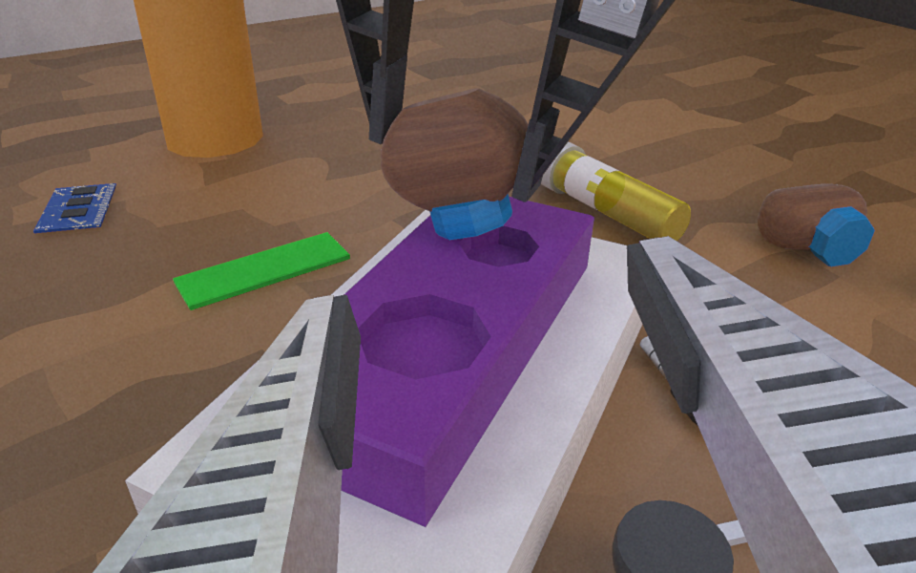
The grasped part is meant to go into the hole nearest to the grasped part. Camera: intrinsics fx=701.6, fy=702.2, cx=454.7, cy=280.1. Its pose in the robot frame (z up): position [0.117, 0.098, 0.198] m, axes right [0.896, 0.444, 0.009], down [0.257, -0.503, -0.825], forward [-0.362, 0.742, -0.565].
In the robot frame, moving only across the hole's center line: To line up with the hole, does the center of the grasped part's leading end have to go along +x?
Yes
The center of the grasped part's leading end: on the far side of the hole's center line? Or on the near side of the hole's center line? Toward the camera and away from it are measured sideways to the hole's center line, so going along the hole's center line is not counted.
Far side
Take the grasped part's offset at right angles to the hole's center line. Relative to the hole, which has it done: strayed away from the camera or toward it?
away
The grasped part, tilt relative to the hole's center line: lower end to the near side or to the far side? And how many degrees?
13.4° to the near side
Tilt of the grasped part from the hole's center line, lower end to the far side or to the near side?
Near side
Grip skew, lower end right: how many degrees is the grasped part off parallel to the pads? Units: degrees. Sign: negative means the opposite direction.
30.1
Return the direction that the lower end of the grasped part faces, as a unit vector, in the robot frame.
[0.35, -0.09, -0.93]
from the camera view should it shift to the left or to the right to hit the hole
to the right
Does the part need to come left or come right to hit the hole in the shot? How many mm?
Right, 9.5 mm
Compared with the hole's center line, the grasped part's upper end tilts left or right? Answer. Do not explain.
Left
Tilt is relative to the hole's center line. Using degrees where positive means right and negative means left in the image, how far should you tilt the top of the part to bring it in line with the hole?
16.5°
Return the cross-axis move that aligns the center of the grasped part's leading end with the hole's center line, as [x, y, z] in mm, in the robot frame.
[10.6, -0.7, 0.0]
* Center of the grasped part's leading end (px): (474, 225)
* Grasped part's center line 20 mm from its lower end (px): (461, 175)
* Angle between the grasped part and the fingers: 31.2°
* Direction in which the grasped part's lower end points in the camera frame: [0.26, 0.91, 0.33]
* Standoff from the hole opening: 5.4 mm
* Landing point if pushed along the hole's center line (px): (474, 237)
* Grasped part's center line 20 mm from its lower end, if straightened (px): (476, 178)
